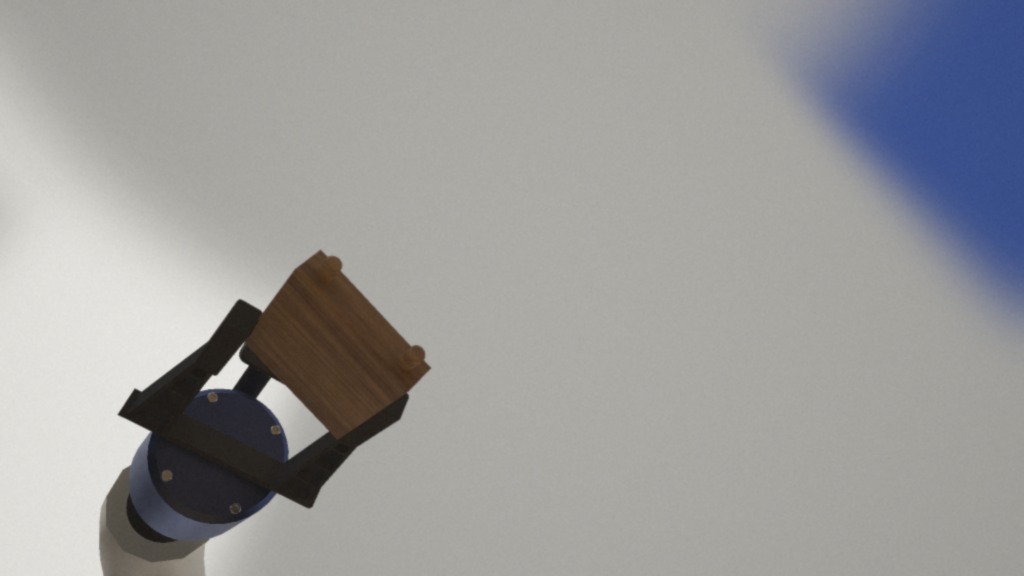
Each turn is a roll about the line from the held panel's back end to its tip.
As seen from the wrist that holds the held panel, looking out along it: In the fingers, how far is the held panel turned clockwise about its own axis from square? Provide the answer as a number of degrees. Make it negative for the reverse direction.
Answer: -19
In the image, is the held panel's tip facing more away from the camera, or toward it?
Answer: Toward
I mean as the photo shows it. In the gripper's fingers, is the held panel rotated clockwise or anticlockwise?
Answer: Clockwise
